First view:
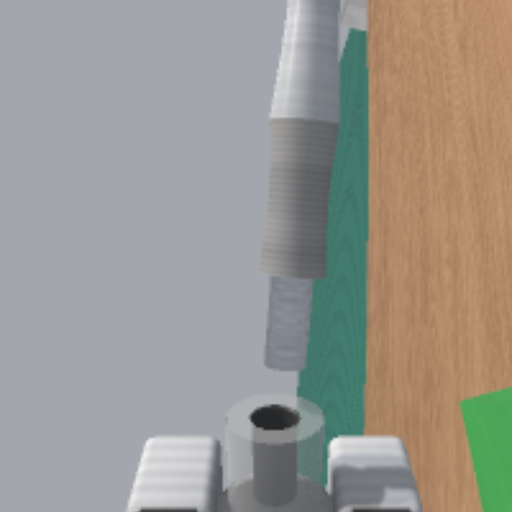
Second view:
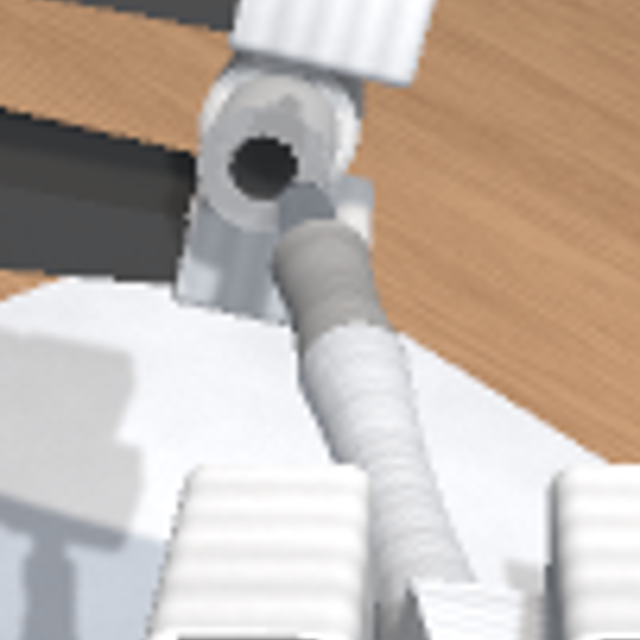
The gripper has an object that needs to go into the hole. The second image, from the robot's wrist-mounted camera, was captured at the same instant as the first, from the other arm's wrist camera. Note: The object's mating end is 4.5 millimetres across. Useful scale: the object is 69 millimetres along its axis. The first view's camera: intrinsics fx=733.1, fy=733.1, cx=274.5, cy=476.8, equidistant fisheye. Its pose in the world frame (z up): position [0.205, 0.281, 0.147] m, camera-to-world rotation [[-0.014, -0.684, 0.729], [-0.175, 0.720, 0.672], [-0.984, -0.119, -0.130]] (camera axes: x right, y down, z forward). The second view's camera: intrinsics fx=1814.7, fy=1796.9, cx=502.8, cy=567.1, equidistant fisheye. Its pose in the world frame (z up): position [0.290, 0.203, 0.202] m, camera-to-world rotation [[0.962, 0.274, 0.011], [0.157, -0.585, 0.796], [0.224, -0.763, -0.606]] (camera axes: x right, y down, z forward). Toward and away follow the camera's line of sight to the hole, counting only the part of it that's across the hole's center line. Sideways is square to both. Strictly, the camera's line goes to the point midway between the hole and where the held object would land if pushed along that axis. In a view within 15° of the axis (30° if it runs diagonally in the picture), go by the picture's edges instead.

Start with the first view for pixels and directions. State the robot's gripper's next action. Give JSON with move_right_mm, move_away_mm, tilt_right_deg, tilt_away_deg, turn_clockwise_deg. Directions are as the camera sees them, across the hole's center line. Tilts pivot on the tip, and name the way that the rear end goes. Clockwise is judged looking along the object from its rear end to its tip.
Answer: {"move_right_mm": -1.0, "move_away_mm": -3.8, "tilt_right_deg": -4, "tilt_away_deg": -13, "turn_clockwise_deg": 0}
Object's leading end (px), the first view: (284, 366)
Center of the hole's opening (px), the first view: (275, 417)
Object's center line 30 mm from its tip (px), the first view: (307, 85)
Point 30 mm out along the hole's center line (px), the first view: (275, 129)
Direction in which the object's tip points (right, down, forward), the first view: [-0.07, 0.92, 0.37]
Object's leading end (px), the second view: (302, 207)
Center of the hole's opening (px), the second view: (263, 169)
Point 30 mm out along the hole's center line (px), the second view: (213, 298)
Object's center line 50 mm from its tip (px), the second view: (422, 591)
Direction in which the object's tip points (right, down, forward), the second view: [-0.22, -0.58, 0.79]
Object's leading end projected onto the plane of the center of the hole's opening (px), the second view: (307, 192)
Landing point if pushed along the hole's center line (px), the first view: (284, 399)
